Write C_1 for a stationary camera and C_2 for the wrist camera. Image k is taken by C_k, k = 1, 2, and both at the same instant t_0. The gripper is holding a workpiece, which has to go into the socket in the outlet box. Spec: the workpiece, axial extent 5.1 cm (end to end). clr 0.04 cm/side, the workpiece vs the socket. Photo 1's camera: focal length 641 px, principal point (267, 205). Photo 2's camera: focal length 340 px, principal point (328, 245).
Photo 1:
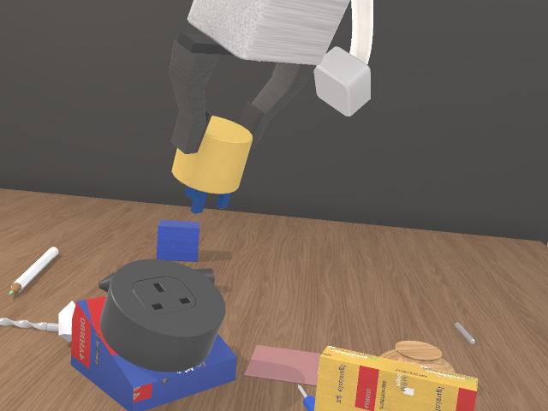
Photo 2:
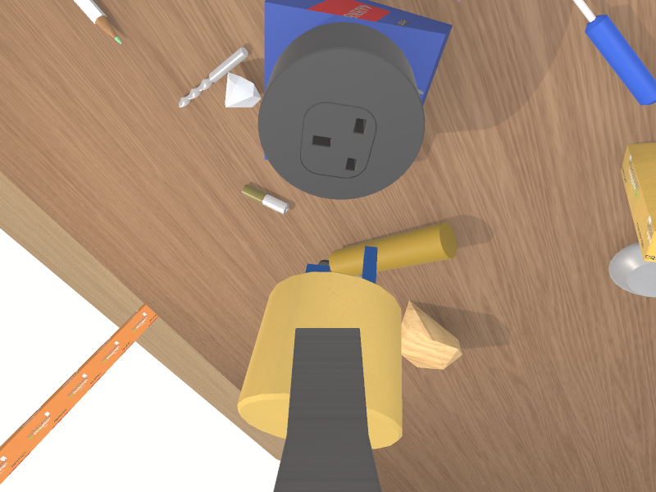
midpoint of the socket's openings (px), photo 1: (164, 294)
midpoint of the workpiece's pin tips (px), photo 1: (198, 202)
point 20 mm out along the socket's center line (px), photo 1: (172, 271)
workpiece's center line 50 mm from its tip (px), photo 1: (218, 128)
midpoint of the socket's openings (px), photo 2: (336, 143)
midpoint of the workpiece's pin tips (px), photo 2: (340, 269)
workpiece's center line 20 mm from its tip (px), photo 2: (333, 320)
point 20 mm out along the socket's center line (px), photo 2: (335, 168)
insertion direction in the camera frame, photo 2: [0.04, -0.75, 0.66]
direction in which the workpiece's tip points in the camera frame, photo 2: [0.13, -0.74, 0.66]
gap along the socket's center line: 77 mm
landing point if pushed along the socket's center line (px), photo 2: (342, 145)
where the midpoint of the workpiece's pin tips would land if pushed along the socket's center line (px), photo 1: (166, 297)

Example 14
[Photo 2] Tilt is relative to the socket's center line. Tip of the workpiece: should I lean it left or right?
Left.

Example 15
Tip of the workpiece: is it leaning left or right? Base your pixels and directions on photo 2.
Right.

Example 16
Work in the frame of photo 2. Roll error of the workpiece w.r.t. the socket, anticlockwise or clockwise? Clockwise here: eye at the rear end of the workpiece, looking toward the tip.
anticlockwise

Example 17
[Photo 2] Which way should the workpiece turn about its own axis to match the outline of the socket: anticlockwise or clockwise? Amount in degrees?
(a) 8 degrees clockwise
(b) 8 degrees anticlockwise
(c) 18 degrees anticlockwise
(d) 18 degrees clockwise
a

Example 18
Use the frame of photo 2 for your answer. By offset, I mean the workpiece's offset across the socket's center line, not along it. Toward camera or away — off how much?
1 mm away from the camera.

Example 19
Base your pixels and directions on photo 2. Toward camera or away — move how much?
1 mm toward the camera.

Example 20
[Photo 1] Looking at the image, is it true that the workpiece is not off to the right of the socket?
No

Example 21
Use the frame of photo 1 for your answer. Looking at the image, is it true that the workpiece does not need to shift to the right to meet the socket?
Yes
